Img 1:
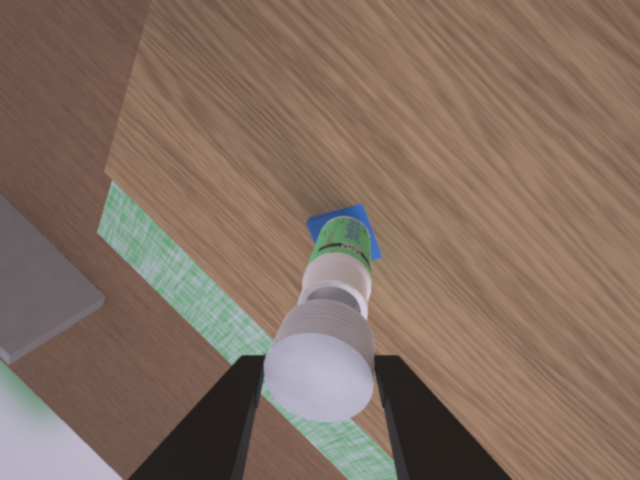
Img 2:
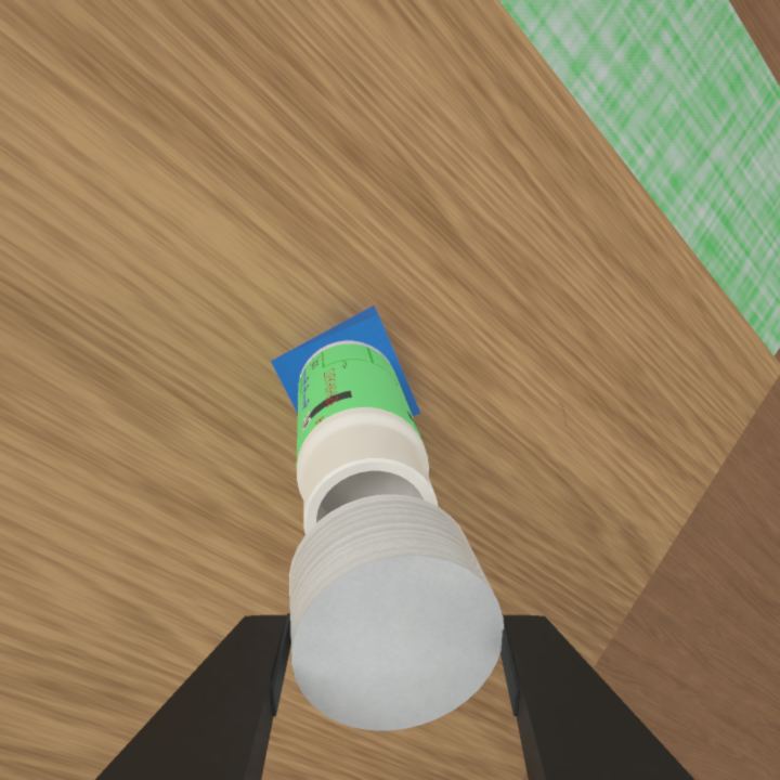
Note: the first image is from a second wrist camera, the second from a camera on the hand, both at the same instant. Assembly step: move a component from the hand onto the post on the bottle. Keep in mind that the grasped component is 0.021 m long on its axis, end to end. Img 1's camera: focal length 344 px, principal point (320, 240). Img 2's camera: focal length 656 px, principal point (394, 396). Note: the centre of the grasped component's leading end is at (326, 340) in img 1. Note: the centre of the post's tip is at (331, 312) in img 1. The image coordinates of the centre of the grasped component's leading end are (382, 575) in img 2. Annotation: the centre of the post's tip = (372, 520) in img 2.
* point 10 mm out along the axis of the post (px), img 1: (329, 325)
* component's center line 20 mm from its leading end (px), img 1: (317, 377)
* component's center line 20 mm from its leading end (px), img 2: (399, 643)
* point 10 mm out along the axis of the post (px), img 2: (376, 545)
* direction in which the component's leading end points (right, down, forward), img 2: [-0.17, -0.35, 0.92]
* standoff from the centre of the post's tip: 20 mm
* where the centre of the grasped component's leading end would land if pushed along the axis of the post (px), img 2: (372, 521)
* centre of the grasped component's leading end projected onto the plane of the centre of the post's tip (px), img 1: (331, 311)
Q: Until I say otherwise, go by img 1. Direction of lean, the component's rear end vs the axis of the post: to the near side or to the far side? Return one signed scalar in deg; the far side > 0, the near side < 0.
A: 1
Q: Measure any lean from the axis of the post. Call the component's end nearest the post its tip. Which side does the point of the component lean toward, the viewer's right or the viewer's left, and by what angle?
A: The viewer's right, 2°
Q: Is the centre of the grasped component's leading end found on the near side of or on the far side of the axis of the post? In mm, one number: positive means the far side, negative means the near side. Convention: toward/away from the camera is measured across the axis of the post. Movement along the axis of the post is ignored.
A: 0
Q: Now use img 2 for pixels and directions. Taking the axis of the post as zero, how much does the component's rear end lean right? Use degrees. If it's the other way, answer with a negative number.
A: 2
